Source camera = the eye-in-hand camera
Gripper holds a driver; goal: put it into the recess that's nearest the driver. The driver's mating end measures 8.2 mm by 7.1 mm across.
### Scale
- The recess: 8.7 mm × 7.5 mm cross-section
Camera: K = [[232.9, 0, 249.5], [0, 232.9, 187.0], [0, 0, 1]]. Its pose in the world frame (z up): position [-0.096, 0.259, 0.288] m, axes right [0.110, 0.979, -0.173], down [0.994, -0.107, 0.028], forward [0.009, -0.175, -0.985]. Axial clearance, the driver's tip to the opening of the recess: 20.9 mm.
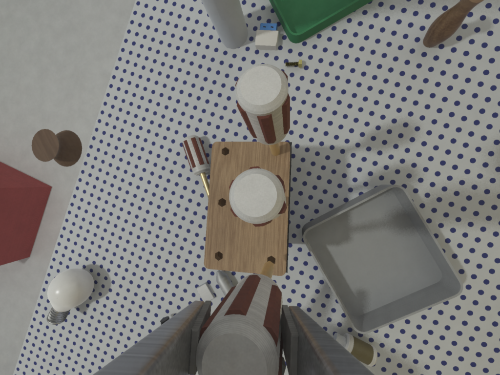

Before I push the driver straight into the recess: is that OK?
Yes. It's lined up and straight, so slide it straight in.
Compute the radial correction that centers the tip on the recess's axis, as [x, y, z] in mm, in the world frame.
[0.0, 0.0, 0.0]
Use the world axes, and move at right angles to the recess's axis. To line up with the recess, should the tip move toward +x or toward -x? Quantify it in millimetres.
0.0 mm
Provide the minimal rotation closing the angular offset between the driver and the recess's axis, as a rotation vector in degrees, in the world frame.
[0, 0, 0]
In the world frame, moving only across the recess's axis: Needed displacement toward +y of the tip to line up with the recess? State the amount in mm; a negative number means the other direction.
0.0
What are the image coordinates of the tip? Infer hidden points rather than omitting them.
(269, 265)
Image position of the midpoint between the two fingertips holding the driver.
(245, 319)
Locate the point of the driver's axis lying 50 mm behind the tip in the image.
(262, 284)
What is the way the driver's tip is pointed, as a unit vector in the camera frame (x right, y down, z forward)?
[0.16, 0.10, 0.98]
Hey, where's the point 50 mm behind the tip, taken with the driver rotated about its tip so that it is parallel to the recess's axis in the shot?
(262, 284)
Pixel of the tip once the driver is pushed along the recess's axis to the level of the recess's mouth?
(271, 260)
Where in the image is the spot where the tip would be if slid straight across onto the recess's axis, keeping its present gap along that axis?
(269, 265)
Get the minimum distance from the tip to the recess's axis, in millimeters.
0.0 mm
